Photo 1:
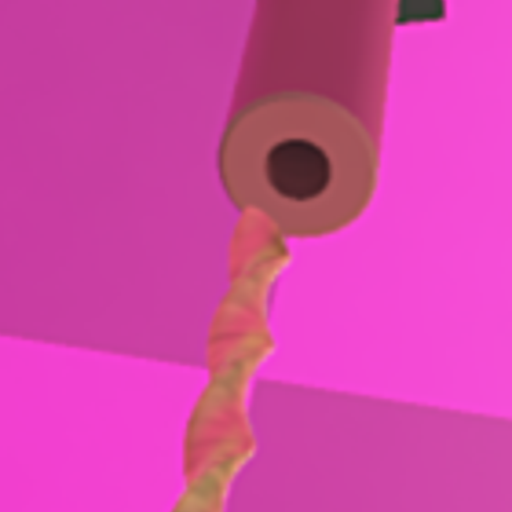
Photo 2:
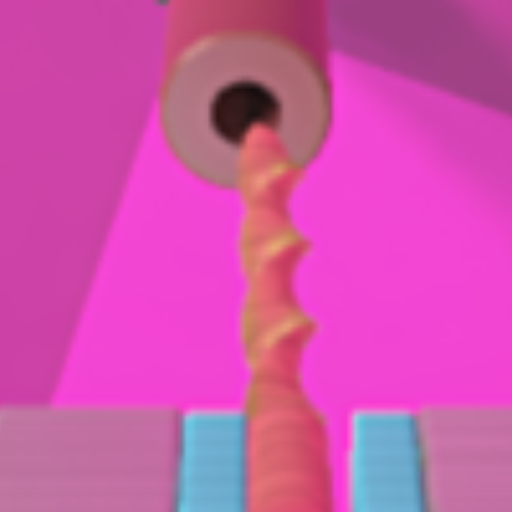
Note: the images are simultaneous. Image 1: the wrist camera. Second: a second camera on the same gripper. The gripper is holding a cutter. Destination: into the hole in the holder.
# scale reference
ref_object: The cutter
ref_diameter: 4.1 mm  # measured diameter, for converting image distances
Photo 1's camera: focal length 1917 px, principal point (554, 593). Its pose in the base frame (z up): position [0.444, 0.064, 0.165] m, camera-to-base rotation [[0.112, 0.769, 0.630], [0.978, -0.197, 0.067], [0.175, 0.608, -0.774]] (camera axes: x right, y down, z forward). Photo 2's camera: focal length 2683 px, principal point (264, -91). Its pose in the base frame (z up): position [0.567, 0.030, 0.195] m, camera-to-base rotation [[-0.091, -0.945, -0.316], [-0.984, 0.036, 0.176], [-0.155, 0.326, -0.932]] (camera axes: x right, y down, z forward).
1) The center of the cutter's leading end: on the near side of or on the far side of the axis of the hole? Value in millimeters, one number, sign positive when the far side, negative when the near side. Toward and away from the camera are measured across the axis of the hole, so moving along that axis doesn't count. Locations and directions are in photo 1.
1
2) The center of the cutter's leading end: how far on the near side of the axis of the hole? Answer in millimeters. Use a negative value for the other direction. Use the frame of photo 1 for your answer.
-1
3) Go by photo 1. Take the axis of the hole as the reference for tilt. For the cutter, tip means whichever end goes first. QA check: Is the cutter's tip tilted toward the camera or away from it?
The tip is tilted 2° toward the camera.
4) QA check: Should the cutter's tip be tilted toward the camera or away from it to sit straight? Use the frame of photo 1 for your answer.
The tip should be tilted 2° away from the camera.
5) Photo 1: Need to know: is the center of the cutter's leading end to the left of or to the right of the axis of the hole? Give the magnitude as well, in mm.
1 mm left
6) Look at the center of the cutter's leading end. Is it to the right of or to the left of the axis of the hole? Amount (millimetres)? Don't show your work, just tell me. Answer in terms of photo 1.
1 mm left
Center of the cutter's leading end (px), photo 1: (265, 231)
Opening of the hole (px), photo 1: (298, 169)
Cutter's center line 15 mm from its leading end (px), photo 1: (237, 360)
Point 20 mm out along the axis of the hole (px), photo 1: (270, 323)
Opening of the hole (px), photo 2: (245, 113)
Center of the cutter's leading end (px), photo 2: (271, 153)
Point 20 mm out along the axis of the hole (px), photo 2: (243, 254)
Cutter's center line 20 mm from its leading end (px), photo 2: (278, 296)
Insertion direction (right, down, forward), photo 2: [0.00, -0.32, 0.95]
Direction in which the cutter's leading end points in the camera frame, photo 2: [-0.02, -0.29, 0.96]
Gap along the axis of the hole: 7 mm
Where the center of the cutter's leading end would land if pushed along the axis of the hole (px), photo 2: (270, 105)
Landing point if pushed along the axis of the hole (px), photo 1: (275, 178)
